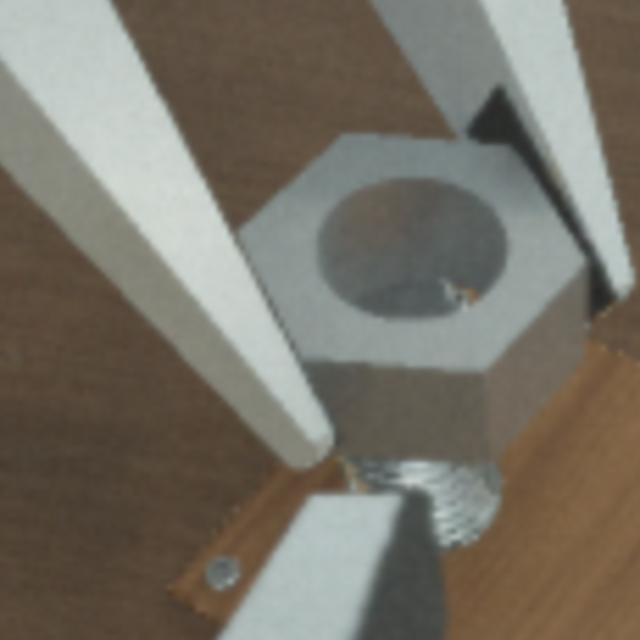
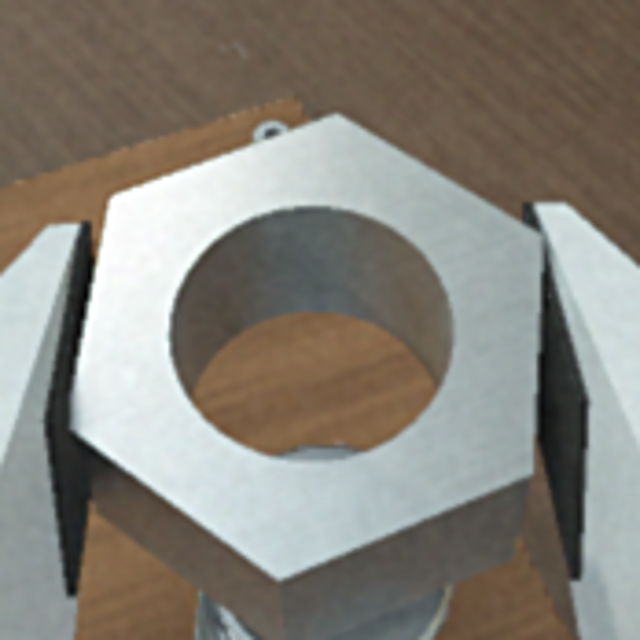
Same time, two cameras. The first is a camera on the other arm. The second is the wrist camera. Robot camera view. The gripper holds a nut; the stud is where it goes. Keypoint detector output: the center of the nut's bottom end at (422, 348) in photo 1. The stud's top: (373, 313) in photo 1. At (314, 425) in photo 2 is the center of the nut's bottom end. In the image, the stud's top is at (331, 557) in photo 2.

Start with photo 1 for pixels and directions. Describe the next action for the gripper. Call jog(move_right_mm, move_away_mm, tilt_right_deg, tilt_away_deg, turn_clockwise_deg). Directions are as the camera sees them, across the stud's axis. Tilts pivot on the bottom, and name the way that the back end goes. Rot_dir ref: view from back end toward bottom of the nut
jog(-4.3, 8.9, -6, -2, 0)
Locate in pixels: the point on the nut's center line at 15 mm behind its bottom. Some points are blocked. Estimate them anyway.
(413, 259)
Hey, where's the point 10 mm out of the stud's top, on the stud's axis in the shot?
(356, 259)
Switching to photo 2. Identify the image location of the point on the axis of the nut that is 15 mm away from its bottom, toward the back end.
(310, 340)
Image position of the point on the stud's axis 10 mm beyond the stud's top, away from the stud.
(346, 511)
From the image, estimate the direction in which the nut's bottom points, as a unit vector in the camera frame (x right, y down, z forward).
[0.06, 0.55, 0.84]
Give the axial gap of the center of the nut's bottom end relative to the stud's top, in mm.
2.8 mm
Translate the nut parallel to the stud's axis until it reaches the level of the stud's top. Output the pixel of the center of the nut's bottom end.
(311, 439)
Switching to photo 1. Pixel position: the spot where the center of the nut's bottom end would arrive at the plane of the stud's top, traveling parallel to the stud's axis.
(426, 362)
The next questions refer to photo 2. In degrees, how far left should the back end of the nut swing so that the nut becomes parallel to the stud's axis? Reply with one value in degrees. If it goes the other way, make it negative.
-6
